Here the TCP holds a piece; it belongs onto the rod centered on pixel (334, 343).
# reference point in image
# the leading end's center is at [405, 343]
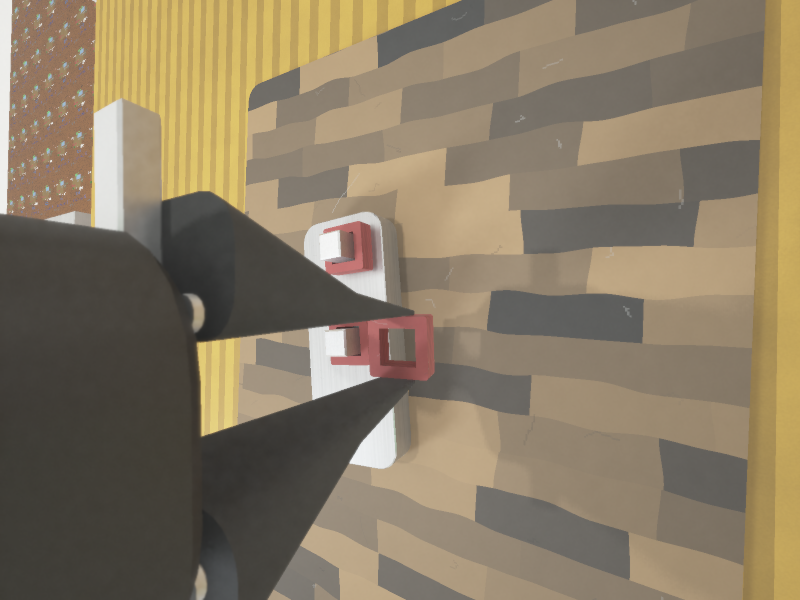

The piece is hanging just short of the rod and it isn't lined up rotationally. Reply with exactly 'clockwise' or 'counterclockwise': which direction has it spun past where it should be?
clockwise

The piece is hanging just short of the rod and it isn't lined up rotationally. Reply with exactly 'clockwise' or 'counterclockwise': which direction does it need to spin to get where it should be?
counterclockwise

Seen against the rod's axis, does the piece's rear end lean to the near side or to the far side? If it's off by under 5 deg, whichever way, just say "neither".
near side

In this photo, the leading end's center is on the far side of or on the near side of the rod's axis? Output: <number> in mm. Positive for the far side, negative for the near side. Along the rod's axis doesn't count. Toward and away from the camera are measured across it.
-40.8

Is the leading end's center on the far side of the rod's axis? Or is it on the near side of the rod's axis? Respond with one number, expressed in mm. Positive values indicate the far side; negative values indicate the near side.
-40.8

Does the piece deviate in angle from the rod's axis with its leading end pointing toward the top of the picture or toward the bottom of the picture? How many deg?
up, 6 deg

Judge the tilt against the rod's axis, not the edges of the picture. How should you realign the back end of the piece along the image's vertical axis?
Tilt it up

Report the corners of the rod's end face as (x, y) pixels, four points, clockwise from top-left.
[324, 331], [343, 330], [344, 354], [326, 355]

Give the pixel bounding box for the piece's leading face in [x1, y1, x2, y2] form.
[377, 313, 434, 374]

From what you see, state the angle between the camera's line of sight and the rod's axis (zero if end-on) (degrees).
40 deg

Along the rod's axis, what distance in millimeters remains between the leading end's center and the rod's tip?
4.1 mm

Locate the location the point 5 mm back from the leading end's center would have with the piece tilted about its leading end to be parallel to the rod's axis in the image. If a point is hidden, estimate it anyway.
[399, 344]

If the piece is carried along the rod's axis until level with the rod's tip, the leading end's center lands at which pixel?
[409, 342]
